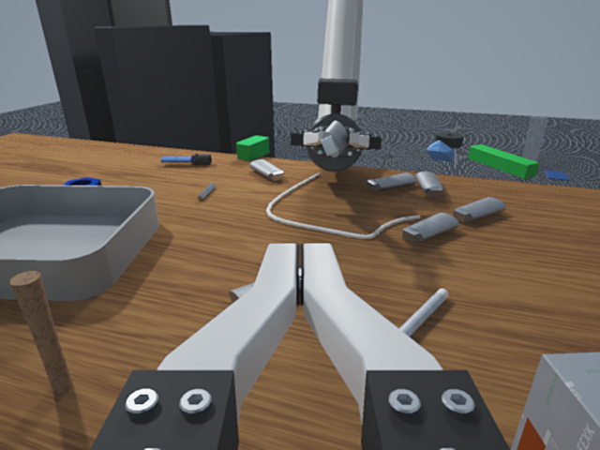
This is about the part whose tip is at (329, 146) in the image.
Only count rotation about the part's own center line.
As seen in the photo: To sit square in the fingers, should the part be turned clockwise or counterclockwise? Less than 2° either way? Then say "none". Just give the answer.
clockwise
